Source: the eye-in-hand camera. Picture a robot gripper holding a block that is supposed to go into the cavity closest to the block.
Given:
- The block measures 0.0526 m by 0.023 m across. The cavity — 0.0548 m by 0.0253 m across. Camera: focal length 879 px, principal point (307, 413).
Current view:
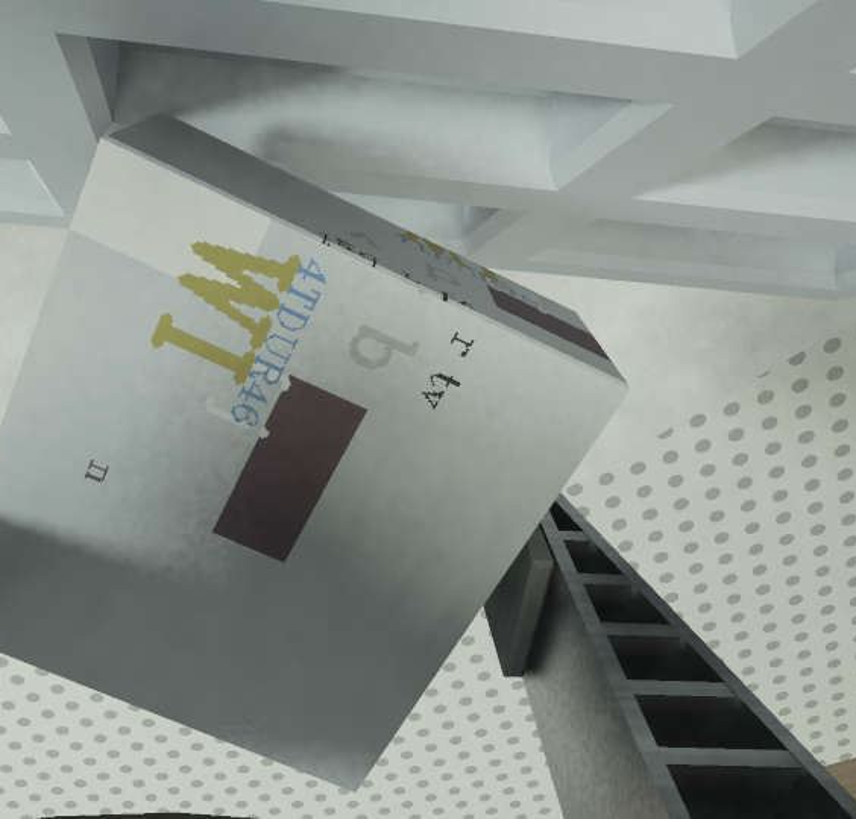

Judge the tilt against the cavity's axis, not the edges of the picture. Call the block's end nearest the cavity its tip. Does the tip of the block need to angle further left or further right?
Further left

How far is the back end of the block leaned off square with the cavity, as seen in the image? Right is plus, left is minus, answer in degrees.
-22°

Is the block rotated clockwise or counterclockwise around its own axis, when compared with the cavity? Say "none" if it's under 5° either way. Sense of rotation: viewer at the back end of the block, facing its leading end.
none

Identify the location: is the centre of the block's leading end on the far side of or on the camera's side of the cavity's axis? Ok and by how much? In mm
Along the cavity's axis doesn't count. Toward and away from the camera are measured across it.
camera's side, 7.2 mm

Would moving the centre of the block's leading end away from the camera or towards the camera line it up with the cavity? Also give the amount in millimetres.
away, 7.2 mm

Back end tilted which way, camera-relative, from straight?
Away from the camera.

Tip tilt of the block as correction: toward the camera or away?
As correction, the tip should be tilted 26° away from the camera.

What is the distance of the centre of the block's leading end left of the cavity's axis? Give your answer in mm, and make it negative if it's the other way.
-3.4

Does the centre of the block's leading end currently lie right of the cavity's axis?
yes

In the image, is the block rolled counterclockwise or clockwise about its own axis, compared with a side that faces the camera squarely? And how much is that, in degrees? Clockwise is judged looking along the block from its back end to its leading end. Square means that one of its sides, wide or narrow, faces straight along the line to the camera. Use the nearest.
clockwise, 6°
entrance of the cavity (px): (351, 126)
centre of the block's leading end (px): (376, 236)
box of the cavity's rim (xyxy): [80, 45, 645, 184]
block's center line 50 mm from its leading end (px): (193, 600)
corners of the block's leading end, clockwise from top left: (102, 134), (159, 109), (577, 312), (632, 386)
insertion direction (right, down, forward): [0.07, -1.00, 0.04]
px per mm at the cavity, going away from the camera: 3.4
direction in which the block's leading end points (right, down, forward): [0.42, -0.82, -0.39]
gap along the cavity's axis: 13.9 mm
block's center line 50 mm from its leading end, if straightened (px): (342, 737)
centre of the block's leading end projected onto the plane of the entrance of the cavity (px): (385, 101)
